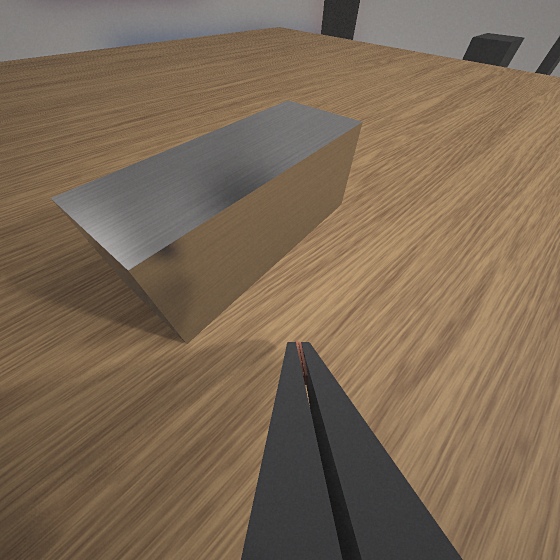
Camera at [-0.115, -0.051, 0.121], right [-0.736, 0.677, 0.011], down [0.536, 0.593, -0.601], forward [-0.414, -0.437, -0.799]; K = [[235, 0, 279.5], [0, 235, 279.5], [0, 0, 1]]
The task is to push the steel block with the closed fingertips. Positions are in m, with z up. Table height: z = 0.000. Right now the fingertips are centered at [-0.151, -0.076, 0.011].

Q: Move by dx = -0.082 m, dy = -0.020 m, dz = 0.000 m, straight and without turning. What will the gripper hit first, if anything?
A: Nothing
